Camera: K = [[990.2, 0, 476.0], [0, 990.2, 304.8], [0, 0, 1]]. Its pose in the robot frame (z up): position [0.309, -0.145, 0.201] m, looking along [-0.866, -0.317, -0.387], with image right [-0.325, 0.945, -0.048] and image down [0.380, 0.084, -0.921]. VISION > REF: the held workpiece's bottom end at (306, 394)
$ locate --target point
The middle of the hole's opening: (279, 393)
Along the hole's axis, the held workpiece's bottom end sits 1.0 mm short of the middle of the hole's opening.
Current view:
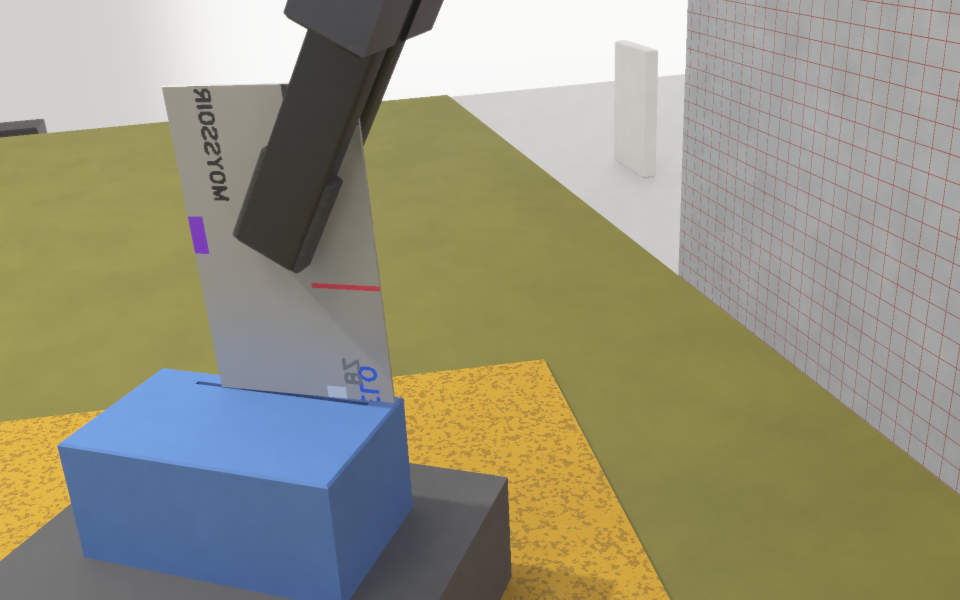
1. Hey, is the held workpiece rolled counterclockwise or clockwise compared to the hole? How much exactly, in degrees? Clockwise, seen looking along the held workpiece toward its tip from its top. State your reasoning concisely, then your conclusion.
Across its tip, its midline runs from (226, 386) to (390, 402)
Matched to the hole, that would run from (227, 386) to (390, 402)
So it's rolled about 0°
So: 0°
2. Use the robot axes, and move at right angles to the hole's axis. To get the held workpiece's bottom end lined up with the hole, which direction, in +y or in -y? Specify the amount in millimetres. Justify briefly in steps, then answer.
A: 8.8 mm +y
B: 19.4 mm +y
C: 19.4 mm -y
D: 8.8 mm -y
Move right ≈ -7.1 mm, along [-0.53, 0.85, 0.00]
Move away from the camera ≈ 5.2 mm, along [-0.85, -0.53, 0.00]
y: -7.1 × 0.85 + 5.2 × -0.53 = -8.8 mm
So: D
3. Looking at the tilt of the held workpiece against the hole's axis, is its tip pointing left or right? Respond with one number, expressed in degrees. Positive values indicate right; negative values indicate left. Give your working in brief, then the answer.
Tip at (306, 394)
50 mm back along its center line: (277, 223)
If it were straight, that would be at (284, 223)
The difference has a component of 6.1 px left
At about 3.93 px/mm, that's 6.1 / 3.93 = 1.6 mm
Its top leans asin(1.6 / 50) = 2° that way, so its tip points right
So: 2
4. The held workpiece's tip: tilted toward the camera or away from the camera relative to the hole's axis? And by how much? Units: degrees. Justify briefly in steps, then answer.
If it were straight, the held workpiece would be seen about 63° from end-on
It's seen about 64° from end-on
Its top leans 64 - 63 = 1° away from the camera, so its tip points toward the camera
So: toward, 1°
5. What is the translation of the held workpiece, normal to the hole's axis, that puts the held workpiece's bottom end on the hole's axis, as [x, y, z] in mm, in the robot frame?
[-0.6, -8.8, 0.0]
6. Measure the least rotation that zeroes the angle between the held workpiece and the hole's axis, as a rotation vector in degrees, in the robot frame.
[-2, 0, 0]
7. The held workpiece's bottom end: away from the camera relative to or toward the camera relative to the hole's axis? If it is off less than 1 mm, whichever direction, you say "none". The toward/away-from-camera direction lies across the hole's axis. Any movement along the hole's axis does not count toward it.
toward
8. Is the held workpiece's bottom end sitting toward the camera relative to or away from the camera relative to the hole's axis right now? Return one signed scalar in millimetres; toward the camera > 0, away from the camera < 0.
5.2
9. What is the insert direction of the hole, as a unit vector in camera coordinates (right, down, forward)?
[0.05, 0.92, 0.39]
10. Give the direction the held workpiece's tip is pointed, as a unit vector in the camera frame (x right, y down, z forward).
[0.08, 0.92, 0.38]
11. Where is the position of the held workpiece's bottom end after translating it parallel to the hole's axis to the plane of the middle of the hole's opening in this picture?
(306, 397)
